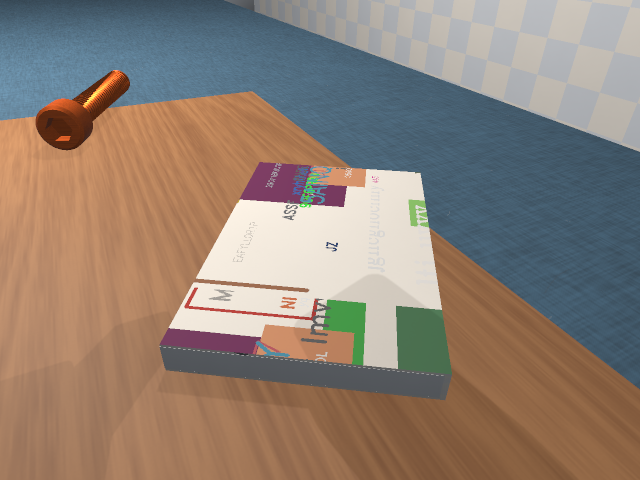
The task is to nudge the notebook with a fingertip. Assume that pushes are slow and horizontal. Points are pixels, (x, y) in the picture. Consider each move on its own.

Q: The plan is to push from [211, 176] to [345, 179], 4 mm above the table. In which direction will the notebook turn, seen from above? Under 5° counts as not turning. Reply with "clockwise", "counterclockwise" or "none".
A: clockwise

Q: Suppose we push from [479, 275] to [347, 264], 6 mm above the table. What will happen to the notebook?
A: It slides, and turns clockwise by about 15° (seen from above).

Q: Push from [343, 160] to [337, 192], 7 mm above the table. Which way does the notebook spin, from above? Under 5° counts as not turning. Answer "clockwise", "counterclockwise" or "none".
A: none

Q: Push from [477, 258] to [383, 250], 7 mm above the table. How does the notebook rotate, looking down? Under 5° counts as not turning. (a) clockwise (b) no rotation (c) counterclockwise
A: b

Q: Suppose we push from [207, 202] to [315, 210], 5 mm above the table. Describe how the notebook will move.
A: It slides, and turns clockwise by about 25° (seen from above).

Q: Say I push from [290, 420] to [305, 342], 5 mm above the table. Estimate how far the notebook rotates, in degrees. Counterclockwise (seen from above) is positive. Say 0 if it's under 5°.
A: 0

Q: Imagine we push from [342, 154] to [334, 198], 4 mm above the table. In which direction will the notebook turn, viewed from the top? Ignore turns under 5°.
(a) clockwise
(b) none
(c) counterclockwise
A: b

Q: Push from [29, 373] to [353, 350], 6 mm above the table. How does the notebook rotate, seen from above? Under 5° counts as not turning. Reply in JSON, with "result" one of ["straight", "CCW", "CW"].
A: {"result": "CCW"}

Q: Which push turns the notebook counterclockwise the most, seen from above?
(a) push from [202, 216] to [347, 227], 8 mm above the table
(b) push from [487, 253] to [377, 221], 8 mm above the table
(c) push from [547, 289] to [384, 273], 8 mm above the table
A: (b)

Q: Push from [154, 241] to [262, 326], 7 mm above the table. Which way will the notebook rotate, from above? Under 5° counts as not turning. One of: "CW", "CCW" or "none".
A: CCW

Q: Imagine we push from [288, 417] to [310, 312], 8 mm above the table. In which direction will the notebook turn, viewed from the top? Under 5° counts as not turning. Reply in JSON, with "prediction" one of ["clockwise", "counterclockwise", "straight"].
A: {"prediction": "straight"}
